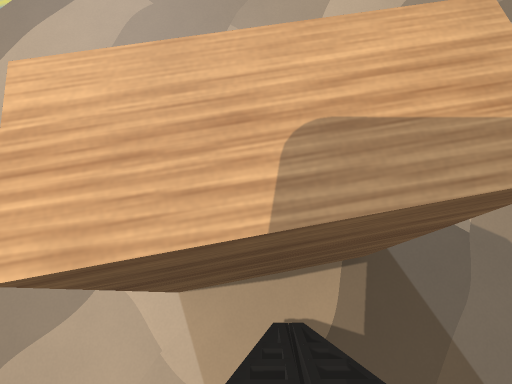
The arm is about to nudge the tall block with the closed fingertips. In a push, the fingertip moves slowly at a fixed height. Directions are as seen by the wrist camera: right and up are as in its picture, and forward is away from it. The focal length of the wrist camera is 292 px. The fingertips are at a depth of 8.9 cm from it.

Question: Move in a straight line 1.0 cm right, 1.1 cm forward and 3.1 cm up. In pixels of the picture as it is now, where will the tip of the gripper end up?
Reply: [315, 226]

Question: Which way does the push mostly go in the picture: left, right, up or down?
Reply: up

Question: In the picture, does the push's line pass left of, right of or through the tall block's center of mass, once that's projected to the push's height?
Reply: Right of it

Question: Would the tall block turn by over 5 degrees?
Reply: Yes.
